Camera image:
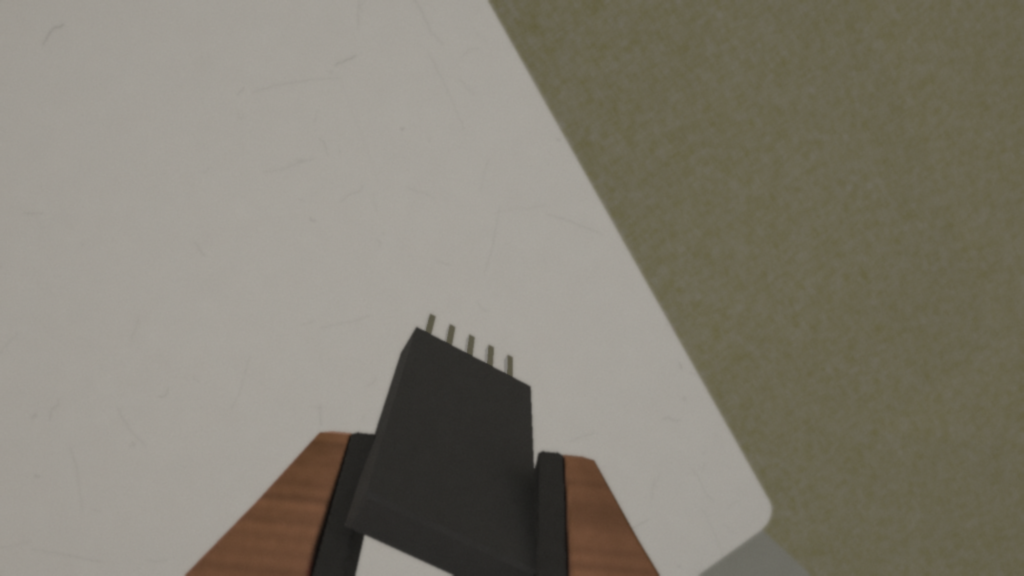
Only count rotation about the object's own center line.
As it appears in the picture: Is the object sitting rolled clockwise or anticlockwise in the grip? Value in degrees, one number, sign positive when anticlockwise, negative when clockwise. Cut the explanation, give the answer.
-24
